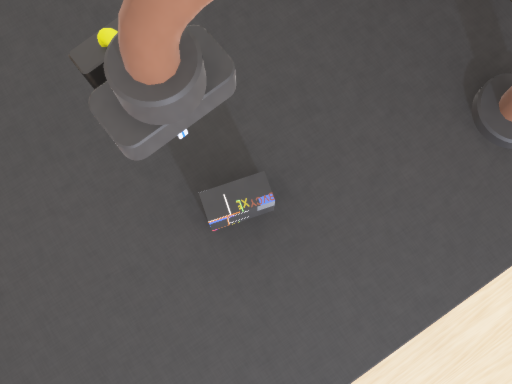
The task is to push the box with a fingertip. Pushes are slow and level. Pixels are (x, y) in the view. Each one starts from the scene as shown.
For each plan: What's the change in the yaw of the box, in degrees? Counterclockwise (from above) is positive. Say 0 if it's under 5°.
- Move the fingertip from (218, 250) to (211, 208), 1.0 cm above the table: -41
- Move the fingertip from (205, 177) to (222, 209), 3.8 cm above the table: 36
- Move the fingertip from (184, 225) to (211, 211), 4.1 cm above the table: 0
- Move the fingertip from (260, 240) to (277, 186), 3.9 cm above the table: 23
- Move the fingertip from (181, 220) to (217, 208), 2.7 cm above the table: 0
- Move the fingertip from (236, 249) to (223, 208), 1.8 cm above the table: -30
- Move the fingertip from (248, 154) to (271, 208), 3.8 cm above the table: -48
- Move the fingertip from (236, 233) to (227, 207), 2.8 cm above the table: -24
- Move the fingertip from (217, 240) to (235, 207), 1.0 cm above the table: -13
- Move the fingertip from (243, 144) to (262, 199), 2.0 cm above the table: -41
